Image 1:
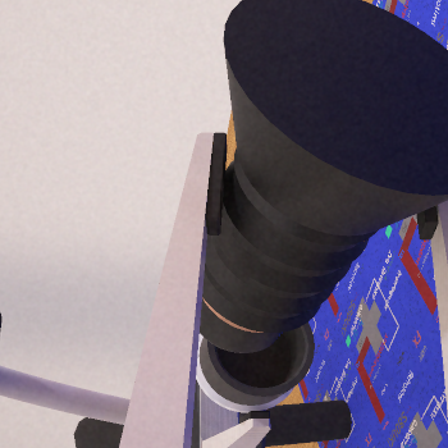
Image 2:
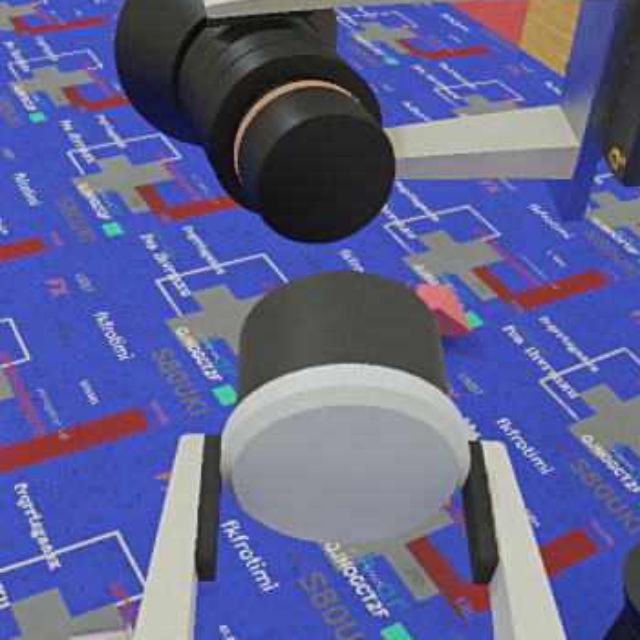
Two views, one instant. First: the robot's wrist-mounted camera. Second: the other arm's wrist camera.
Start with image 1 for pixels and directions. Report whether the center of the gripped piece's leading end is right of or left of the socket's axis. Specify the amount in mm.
11.5 mm left

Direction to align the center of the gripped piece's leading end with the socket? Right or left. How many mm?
11.5 mm right

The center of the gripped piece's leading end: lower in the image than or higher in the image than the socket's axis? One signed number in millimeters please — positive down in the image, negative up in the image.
-1.5

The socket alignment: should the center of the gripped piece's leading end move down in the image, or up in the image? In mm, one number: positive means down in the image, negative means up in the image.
1.5

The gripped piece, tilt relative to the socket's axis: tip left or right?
left

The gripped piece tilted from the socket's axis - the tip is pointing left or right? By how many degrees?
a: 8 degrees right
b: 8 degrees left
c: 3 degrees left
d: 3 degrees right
b

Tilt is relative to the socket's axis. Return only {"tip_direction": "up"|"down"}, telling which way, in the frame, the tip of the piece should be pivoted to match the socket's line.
{"tip_direction": "up"}

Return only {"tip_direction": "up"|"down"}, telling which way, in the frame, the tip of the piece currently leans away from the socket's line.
{"tip_direction": "down"}
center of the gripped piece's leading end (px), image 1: (234, 310)
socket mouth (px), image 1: (261, 343)
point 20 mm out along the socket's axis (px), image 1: (278, 324)
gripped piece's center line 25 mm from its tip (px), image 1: (272, 247)
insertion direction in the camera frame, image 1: [-0.21, 0.57, 0.79]
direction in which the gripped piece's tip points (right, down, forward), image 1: [-0.34, 0.75, 0.57]
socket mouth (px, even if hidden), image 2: (340, 347)
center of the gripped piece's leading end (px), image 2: (327, 181)
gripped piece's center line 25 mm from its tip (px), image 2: (284, 121)
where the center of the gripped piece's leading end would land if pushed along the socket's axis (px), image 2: (332, 286)
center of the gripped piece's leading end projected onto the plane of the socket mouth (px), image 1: (218, 335)

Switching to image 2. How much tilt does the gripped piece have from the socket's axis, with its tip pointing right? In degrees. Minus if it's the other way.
16
